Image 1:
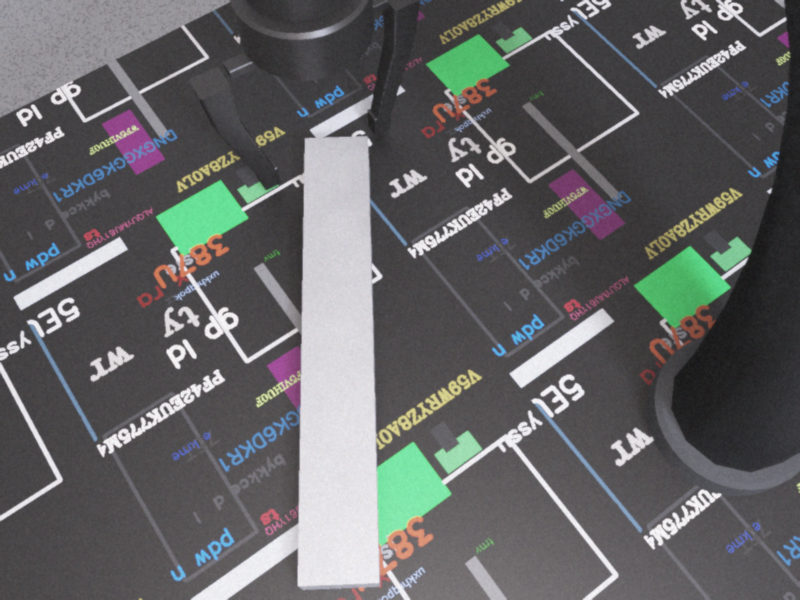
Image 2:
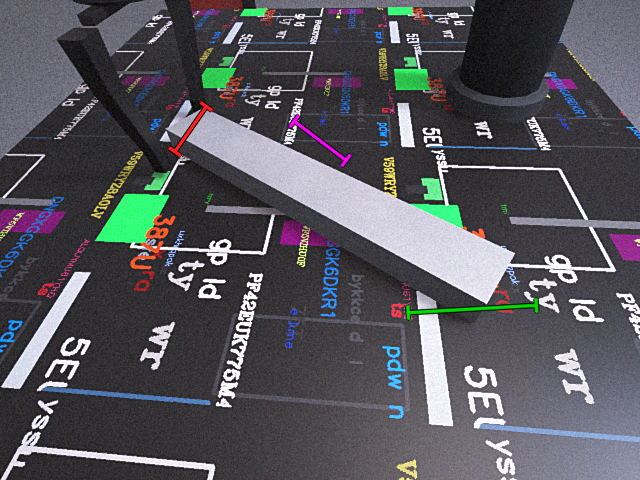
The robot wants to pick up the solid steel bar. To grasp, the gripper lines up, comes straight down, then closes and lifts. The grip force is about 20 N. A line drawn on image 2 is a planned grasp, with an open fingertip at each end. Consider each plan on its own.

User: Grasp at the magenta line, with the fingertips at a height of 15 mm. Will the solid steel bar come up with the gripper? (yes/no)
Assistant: no

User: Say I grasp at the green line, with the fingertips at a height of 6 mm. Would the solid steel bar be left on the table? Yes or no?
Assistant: Yes

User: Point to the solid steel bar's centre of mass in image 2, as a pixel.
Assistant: [307, 190]
